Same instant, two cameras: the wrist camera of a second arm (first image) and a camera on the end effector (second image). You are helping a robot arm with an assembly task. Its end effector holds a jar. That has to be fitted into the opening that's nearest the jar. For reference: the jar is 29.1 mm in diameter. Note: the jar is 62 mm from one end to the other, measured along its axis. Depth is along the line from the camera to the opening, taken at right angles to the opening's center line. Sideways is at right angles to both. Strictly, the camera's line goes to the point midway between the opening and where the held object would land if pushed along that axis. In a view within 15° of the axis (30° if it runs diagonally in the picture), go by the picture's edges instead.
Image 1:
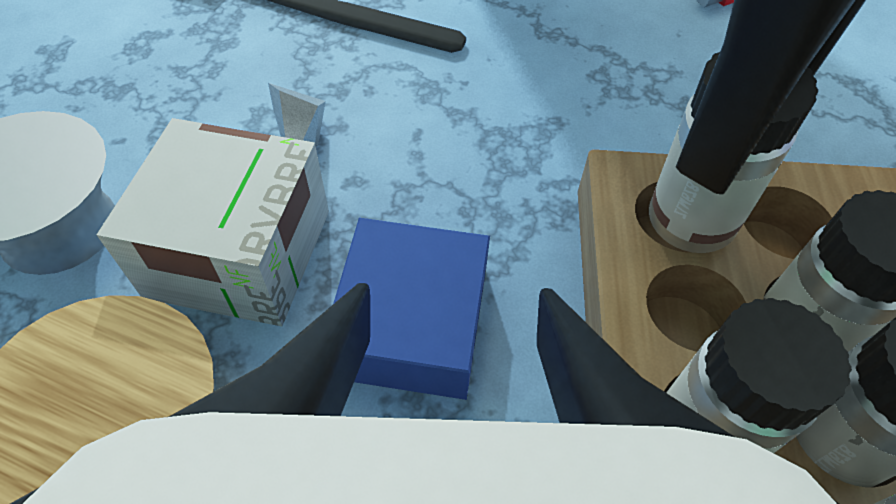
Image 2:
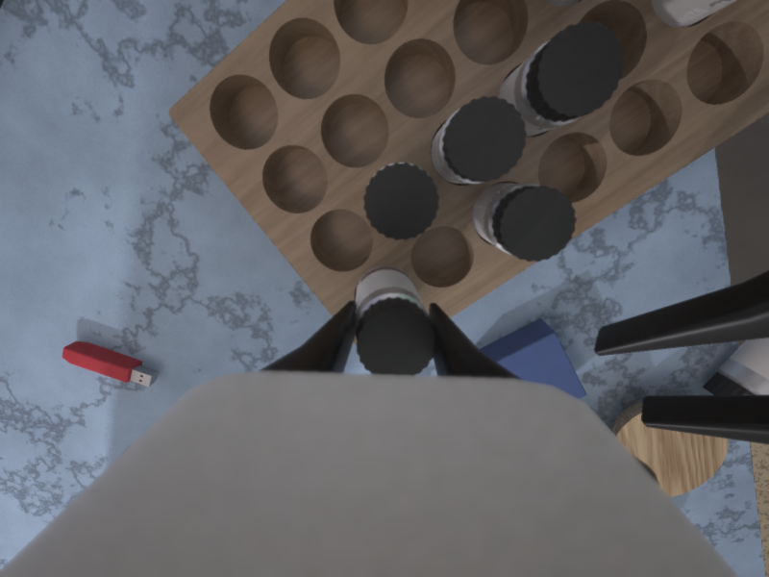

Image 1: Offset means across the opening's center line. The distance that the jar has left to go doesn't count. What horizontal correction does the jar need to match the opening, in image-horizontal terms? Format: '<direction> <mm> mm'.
left 4 mm

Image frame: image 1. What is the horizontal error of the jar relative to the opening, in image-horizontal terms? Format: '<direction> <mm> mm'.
right 4 mm

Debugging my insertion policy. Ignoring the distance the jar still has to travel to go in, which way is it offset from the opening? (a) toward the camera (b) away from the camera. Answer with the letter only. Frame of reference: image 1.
a

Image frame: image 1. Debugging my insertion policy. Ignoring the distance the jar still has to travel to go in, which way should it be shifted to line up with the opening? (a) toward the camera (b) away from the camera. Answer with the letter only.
b

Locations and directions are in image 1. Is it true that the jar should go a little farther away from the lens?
Yes

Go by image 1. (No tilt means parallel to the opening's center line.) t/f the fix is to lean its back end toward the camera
false

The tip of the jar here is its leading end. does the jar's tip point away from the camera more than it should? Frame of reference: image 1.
yes
